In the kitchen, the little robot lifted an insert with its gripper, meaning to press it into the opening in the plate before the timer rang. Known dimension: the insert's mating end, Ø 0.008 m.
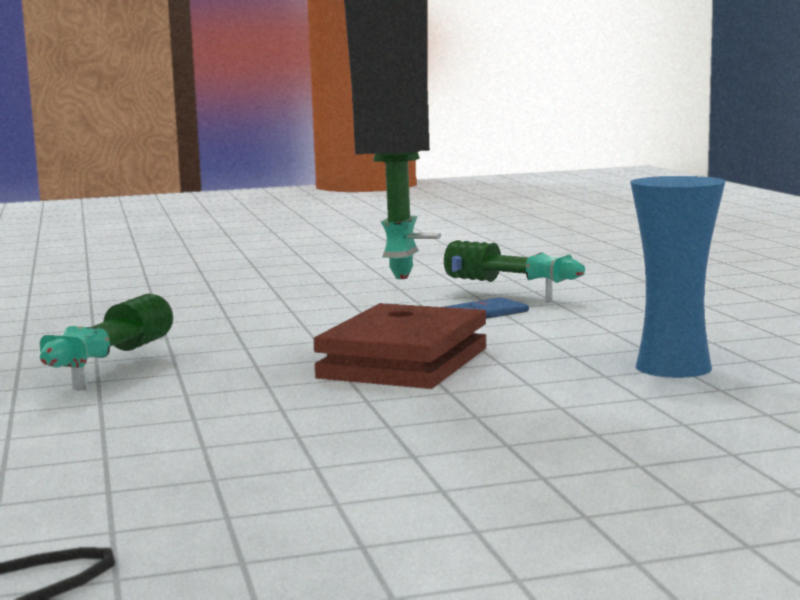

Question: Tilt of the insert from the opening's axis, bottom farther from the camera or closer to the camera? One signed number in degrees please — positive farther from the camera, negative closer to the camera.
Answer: 0
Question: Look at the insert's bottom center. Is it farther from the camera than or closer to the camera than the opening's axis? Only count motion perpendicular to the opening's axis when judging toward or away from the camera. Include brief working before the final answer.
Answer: Bottom at [401, 278], opening at [400, 313]
Gap along the axis ≈ 10.5 mm
Pushed straight in, it lands at [402, 309]
Its miss has a component of 4.4 px farther from the camera
Scale that way ≈ 0.67 px/mm
Offset = 4.4 / 0.67 = 6.6 mm
=> farther
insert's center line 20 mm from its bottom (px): [399, 218]
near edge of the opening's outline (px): [400, 316]
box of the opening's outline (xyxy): [387, 310, 413, 316]
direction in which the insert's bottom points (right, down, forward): [0.04, 0.98, 0.21]
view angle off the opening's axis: 77 deg
